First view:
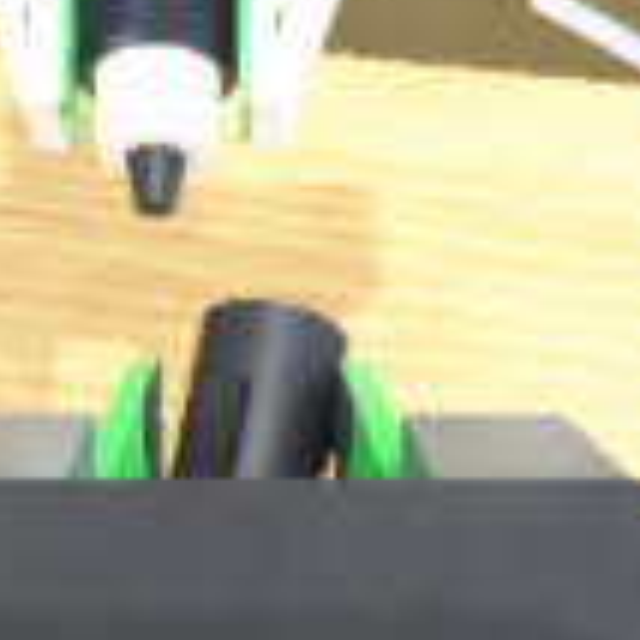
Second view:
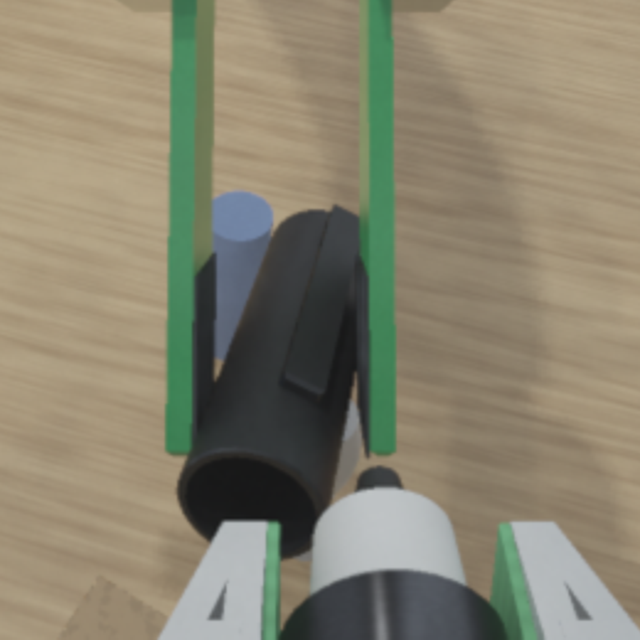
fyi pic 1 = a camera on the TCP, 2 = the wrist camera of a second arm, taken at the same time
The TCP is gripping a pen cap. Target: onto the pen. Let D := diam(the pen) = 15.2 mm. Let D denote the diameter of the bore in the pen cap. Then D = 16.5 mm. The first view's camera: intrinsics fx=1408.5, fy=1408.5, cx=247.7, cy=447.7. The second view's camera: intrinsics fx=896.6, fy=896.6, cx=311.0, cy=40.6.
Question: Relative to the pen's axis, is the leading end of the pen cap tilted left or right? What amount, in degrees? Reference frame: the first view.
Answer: right, 10.7 degrees

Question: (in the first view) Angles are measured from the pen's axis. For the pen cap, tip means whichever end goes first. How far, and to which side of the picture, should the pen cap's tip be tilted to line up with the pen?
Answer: 10.7° to the left

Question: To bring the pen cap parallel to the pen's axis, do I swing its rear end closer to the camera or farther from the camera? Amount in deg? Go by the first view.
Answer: farther, 0.3 degrees

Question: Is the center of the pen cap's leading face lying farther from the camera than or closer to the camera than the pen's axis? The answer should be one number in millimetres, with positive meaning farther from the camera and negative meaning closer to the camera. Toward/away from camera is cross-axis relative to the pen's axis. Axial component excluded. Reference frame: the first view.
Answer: 14.6

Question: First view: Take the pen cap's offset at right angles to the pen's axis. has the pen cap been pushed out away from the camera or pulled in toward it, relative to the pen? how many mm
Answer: pushed out away from the camera, 14.6 mm

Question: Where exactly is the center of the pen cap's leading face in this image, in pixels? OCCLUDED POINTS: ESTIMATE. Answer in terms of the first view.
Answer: (276, 328)

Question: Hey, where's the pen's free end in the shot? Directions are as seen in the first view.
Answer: (155, 210)

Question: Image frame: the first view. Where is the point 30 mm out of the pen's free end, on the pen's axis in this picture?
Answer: (150, 457)

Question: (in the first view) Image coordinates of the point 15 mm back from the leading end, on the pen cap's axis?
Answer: (254, 441)

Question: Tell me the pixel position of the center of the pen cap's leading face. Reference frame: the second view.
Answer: (250, 508)

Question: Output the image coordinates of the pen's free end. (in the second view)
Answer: (378, 481)

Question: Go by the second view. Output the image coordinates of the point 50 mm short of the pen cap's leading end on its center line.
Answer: (321, 258)

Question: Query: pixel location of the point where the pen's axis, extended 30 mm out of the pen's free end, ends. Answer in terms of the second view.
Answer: (363, 297)

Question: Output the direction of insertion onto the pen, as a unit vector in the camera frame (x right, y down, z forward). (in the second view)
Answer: [0.00, 0.39, -0.92]

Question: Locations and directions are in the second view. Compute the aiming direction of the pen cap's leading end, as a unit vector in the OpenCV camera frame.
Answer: [-0.18, 0.39, -0.90]

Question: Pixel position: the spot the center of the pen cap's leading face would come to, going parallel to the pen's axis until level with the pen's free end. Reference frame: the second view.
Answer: (245, 579)

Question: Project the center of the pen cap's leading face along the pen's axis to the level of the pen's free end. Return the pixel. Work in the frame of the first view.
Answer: (276, 260)

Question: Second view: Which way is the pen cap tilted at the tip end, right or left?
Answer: Left

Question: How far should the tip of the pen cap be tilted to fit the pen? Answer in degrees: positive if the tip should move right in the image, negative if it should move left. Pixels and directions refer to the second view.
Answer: +10.6°

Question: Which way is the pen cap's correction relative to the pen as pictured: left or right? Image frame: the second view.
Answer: Right

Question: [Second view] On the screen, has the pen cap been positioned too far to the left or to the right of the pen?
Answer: It has been positioned too far to the left.

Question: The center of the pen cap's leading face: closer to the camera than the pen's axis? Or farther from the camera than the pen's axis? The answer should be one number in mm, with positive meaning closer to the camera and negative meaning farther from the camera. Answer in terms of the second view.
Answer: -15.0

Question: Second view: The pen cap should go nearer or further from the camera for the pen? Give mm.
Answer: Nearer, 15.0 mm.

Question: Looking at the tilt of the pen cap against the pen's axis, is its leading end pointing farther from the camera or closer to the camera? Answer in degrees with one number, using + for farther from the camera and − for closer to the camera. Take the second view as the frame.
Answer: 0.5
